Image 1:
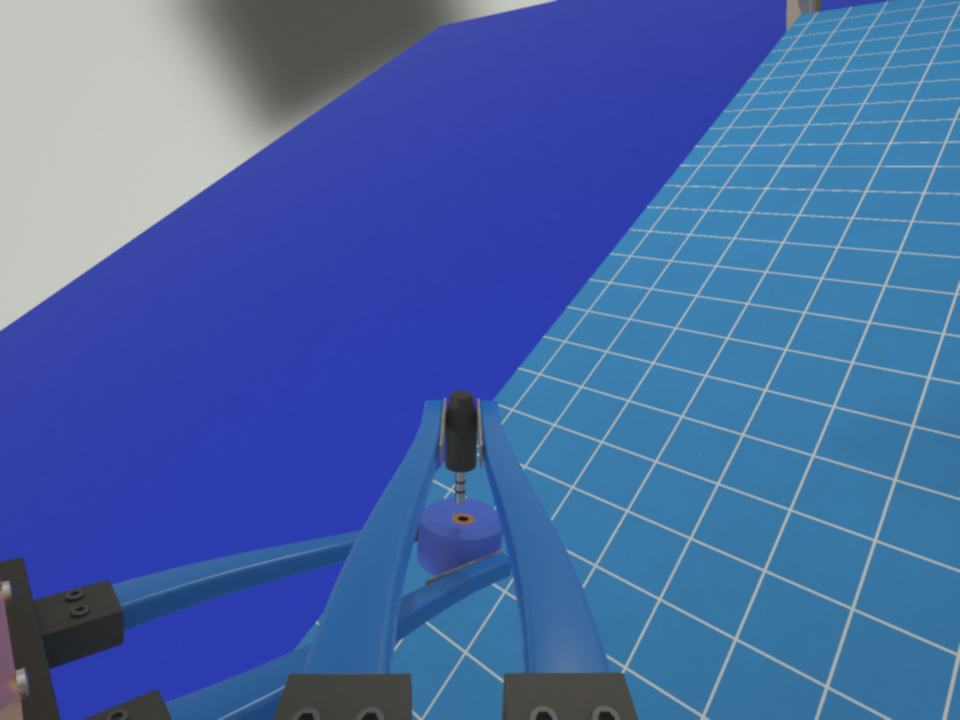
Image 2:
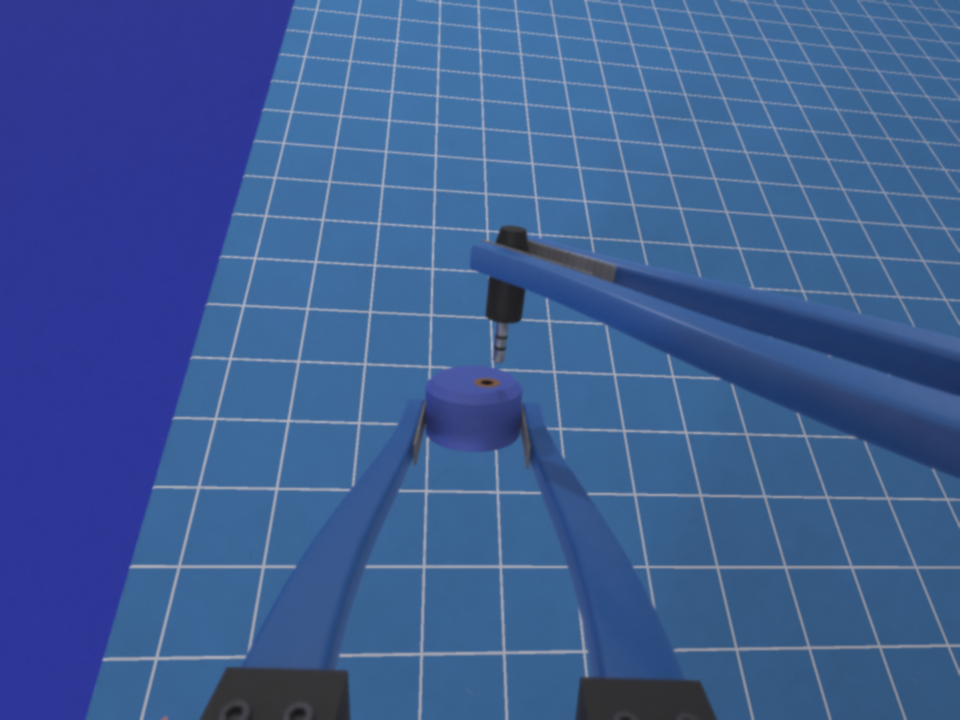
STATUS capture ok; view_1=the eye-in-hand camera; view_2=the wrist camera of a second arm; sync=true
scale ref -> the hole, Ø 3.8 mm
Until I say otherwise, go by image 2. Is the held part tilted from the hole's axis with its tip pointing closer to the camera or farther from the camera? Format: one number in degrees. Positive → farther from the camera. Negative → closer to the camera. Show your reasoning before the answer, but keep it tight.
Tip at [498, 361]
30 mm back along its center line: [509, 260]
If it were straight, that would be at [503, 256]
The difference has a component of 2.2 px closer to the camera
At about 0.52 px/mm, that's 2.2 / 0.52 = 4.2 mm
Its tail end leans asin(4.2 / 30) = 8° that way, so its tip points farther from the camera
=> +8

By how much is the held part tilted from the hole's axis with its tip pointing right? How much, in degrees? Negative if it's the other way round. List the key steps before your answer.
Tip at [498, 361]
30 mm back along its center line: [509, 260]
If it were straight, that would be at [503, 256]
The difference has a component of 6.5 px right
At about 3.73 px/mm, that's 6.5 / 3.73 = 1.7 mm
Its tail end leans asin(1.7 / 30) = 3° that way, so its tip points left
=> -3

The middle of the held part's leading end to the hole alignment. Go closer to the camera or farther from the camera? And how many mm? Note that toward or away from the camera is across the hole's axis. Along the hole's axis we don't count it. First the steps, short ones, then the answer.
Image 2: tip at [498, 361], hole at [486, 382]
Image 1: tip at [460, 502], hole at [463, 518]
Let g be the gap along the axis, d the offset away from image 2's camera, and s the offset to the right in image 2
s ≈ 3.1 mm
In image 2 it looks 6.3 mm out along the axis: 0.94 g + 0.35 d = 6.3
In image 1 it looks -1.5 mm across the axis (right is positive): 0.75 d + 0.67 s = -1.5
Solving: g = 8.5 mm, d = -4.8 mm
=> Farther, 4.8 mm
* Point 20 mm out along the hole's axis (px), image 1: [468, 463]
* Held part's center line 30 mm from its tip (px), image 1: [461, 419]
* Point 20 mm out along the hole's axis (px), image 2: [489, 318]
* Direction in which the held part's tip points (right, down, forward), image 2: [-0.09, 0.89, 0.44]
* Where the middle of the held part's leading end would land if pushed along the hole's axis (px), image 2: [497, 388]
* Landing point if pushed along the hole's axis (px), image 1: [458, 525]
